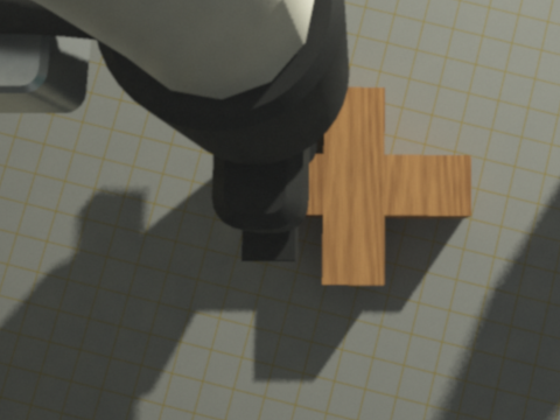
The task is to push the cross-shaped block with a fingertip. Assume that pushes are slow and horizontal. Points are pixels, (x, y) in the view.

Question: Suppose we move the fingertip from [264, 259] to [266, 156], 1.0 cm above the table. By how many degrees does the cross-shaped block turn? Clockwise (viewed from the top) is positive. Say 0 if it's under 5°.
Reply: 34
